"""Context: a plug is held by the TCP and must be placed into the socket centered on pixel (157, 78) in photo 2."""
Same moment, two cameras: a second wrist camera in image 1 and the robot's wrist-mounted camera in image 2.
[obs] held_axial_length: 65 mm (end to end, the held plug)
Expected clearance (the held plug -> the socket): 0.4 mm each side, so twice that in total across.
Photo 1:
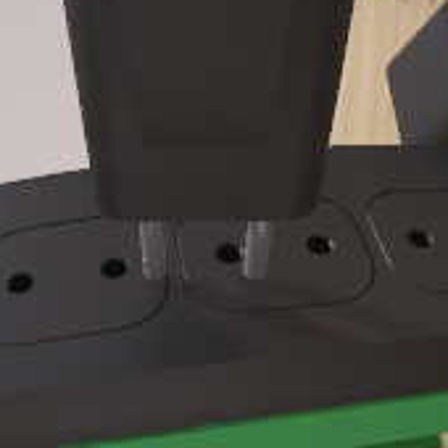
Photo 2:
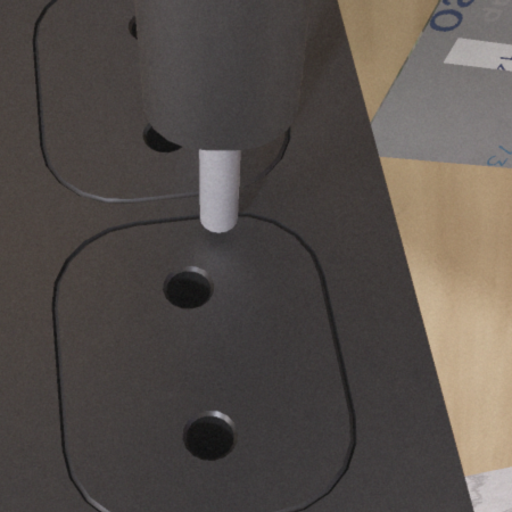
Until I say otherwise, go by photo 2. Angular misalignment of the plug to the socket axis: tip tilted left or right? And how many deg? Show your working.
Tip at (219, 156)
20 mm back along its center line: (221, 21)
If it were straight, that would be at (220, 21)
The difference has a component of 1.1 px right
At about 9.77 px/mm, that's 1.1 / 9.77 = 0.1 mm
Its rear end leans asin(0.1 / 20) = 0° that way
Answer: 0°
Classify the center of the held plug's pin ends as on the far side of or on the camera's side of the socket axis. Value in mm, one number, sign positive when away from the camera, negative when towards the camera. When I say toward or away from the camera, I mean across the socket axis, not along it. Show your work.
Photo 2: tip at (219, 156), socket at (157, 78)
Photo 1: tip at (205, 272), socket at (275, 248)
Let g be the gap along the axis, d the offset away from photo 2's camera, and s the offset to the right in photo 2
s ≈ 7.4 mm
In photo 2 it looks -9.3 mm out along the axis: 0.72 g + 0.7 d - 0.03 s = -9.3
In photo 1 it looks -12.5 mm across the axis (right is positive): 0.97 d + 0.24 s = -12.5
Solving: g = 1.7 mm, d = -14.7 mm
Answer: -14.7
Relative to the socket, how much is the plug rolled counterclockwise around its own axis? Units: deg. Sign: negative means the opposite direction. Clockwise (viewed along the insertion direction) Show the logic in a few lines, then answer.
Across its tip, its midline runs from (202, 156) to (236, 157)
Matched to the socket, that would run from (202, 158) to (236, 155)
So it's rolled about 8° clockwise
Answer: -8
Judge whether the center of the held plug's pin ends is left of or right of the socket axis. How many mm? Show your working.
Tip at (219, 156), socket at (157, 78)
Gap along the axis ≈ 1.6 mm
Pushed straight in, it lands at (219, 165)
Its miss has a component of 58.6 px right
Scale that way ≈ 7.92 px/mm
Offset = 58.6 / 7.92 = 7.4 mm
Answer: Right, 7.4 mm
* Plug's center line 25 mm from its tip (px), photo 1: (207, 173)
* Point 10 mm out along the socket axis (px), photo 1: (280, 212)
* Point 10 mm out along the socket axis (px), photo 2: (153, 14)
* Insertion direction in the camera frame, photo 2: [0.02, 0.43, 0.90]
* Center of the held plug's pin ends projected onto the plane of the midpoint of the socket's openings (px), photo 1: (205, 278)
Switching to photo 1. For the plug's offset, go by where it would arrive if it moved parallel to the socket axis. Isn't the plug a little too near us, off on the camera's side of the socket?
Yes
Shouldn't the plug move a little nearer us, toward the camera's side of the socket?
No
